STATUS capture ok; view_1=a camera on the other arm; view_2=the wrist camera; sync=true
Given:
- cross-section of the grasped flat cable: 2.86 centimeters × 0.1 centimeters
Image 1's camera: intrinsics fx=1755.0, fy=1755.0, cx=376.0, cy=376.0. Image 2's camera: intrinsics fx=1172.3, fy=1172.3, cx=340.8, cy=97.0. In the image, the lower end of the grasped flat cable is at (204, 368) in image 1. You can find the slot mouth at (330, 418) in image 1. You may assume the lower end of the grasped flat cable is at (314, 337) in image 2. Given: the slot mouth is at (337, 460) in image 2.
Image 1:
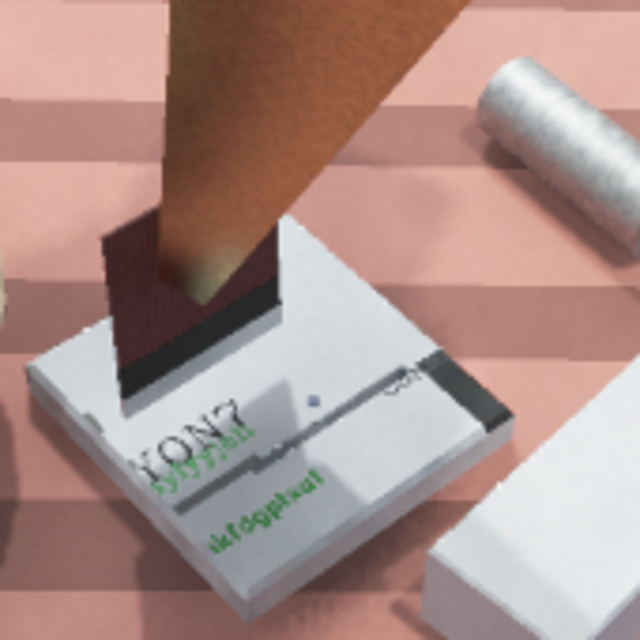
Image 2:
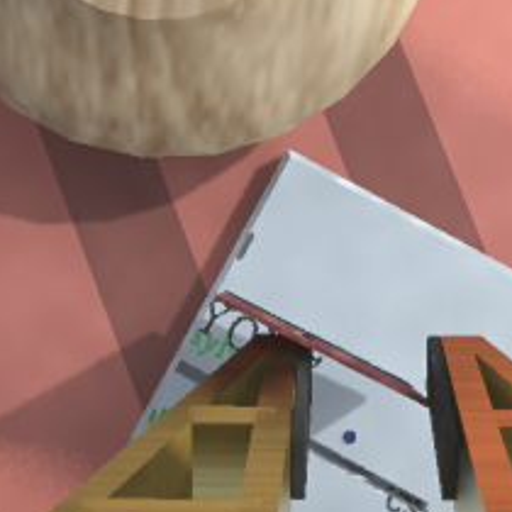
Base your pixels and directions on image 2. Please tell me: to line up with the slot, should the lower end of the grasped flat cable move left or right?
right
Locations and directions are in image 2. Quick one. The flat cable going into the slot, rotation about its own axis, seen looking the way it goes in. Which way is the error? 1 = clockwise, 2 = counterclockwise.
2
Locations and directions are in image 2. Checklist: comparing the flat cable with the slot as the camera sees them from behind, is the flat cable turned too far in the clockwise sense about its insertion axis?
No
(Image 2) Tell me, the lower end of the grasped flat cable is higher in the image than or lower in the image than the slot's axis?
higher
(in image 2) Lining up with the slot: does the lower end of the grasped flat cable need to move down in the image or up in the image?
down
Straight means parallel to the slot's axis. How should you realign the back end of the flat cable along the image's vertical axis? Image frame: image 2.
Tilt it down
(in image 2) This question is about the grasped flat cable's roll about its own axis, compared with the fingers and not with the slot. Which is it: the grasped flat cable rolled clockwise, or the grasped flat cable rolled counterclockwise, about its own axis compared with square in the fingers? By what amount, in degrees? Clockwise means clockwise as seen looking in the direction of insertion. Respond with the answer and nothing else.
26 deg clockwise
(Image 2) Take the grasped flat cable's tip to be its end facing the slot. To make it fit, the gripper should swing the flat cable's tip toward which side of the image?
Right
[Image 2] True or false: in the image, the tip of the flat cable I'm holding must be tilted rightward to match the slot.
True
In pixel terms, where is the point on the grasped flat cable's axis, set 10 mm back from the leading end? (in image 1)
(200, 319)
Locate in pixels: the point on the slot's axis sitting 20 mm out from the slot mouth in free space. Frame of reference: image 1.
(333, 328)
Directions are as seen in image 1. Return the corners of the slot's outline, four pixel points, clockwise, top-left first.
(248, 465), (402, 365), (409, 372), (255, 473)
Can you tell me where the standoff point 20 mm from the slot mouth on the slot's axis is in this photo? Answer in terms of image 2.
(338, 490)
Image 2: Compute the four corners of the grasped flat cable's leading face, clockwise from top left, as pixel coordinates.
(228, 290), (403, 378), (400, 385), (224, 296)
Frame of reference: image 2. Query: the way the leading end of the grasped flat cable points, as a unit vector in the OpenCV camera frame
[-0.06, 0.15, 0.99]
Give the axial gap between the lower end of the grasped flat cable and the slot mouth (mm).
6.6
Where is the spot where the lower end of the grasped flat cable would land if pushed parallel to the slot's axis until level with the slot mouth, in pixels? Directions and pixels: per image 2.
(314, 333)
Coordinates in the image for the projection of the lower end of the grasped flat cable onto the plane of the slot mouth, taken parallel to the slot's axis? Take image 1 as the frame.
(205, 397)
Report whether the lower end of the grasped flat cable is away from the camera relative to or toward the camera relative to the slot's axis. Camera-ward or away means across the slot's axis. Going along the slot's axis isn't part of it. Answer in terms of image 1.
away
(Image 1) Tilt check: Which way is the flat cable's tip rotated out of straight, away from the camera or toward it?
The tip is rotated 3° toward the camera.
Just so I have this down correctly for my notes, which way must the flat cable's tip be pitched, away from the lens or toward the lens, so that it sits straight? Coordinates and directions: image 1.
Away
